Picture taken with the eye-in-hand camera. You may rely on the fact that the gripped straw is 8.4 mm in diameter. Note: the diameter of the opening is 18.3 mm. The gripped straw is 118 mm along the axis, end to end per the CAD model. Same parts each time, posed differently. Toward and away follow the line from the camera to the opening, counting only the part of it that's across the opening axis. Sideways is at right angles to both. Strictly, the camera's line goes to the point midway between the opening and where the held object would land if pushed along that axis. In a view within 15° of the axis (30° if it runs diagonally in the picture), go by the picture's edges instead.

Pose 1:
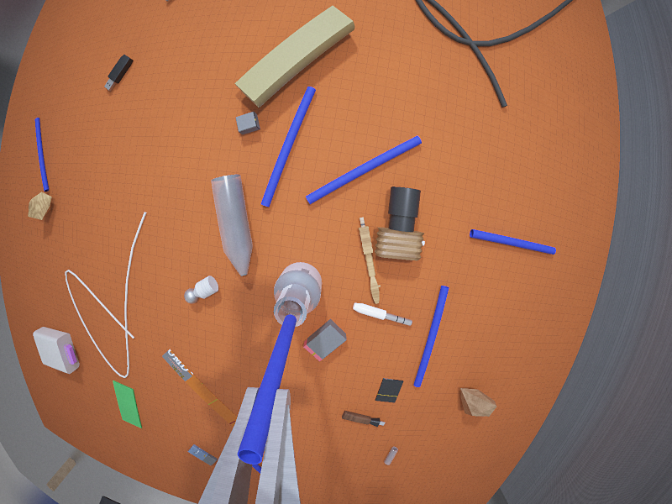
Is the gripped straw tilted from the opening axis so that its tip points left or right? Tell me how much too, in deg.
0°
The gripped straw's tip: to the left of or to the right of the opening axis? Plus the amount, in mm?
2.1 mm right
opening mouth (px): [290, 312]
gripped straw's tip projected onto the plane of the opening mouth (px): [292, 314]

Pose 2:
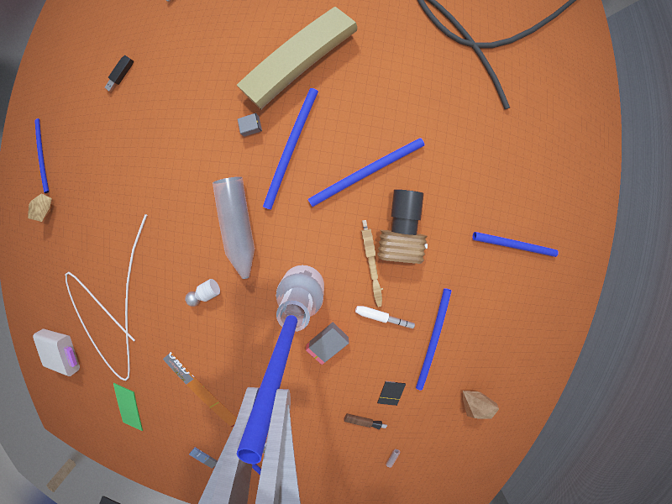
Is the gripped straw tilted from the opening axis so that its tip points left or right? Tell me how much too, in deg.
0°
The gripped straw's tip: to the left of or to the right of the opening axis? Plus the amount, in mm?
0.0 mm
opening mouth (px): [292, 316]
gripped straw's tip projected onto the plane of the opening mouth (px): [292, 316]

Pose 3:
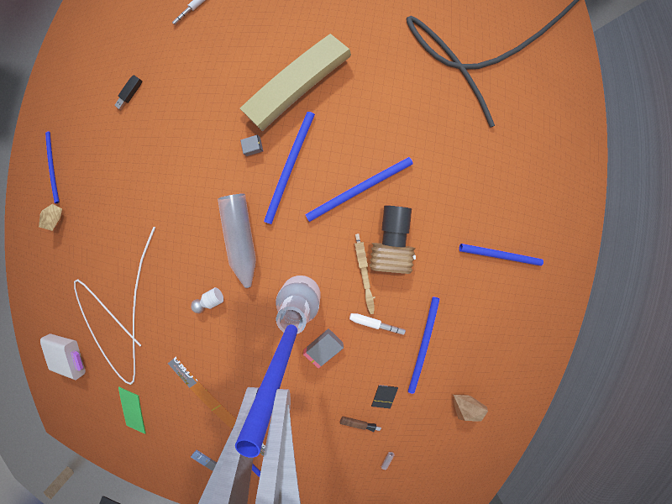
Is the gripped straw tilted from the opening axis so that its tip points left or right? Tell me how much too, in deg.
1° right
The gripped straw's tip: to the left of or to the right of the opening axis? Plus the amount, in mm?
2.7 mm right
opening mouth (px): [291, 320]
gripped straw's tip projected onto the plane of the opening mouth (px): [296, 317]
